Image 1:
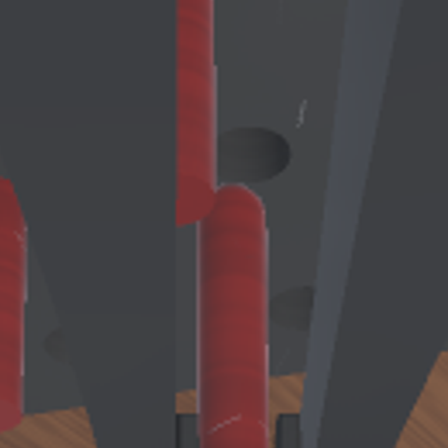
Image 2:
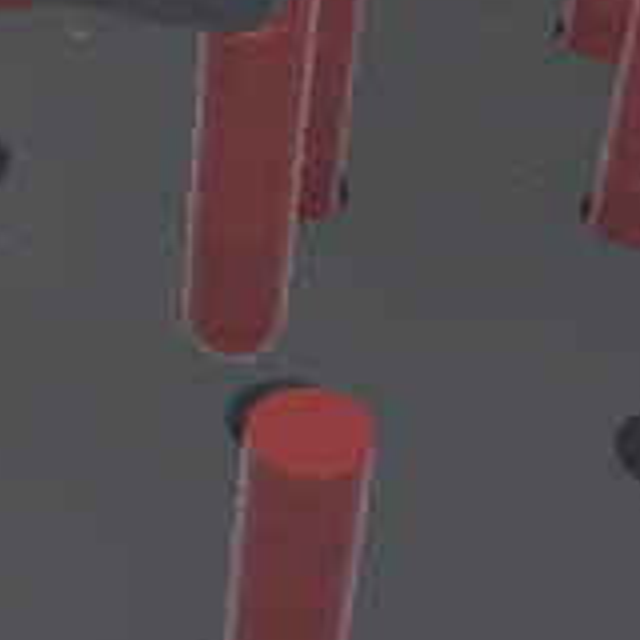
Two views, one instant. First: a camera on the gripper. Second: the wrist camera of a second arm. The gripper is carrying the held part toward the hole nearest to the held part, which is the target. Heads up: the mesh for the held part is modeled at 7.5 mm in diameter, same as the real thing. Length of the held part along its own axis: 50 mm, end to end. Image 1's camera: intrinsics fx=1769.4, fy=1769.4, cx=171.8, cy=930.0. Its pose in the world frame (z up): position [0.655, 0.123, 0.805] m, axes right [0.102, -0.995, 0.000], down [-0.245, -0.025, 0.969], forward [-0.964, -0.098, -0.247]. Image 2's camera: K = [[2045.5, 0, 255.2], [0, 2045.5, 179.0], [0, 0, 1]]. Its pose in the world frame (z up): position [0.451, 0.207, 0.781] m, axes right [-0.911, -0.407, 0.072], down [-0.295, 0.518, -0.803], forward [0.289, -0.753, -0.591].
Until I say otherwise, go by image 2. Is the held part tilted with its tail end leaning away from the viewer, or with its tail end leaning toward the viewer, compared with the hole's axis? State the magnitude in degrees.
0°
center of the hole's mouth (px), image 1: [248, 155]
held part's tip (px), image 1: [230, 191]
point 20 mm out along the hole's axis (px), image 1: [250, 315]
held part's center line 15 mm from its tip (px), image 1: [231, 315]
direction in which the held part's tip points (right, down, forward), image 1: [0.00, -0.97, 0.25]
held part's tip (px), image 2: [231, 345]
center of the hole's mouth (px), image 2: [286, 420]
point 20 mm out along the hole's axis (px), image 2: [309, 213]
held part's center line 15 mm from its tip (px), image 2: [245, 183]
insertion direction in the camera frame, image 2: [-0.07, 0.80, 0.59]
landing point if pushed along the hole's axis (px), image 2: [224, 423]
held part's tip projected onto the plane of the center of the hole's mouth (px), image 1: [230, 128]

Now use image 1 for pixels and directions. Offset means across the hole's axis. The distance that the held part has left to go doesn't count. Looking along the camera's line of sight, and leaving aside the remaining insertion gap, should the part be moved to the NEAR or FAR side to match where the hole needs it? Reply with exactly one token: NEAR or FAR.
FAR

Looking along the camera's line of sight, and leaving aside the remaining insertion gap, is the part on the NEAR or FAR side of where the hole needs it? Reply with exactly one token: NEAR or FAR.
NEAR
